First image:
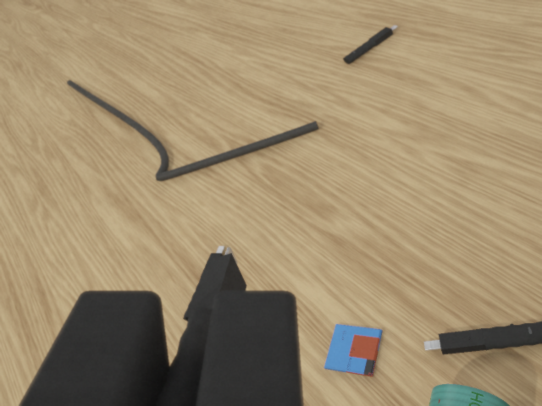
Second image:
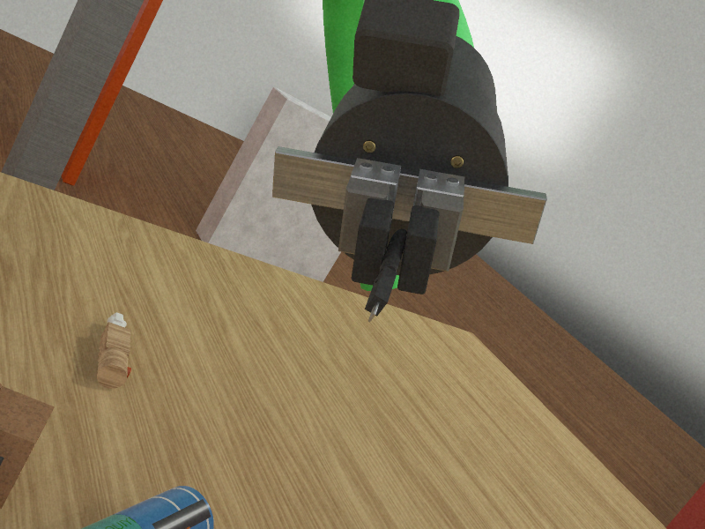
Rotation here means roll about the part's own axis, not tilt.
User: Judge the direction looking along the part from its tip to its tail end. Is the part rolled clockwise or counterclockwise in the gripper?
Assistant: Clockwise
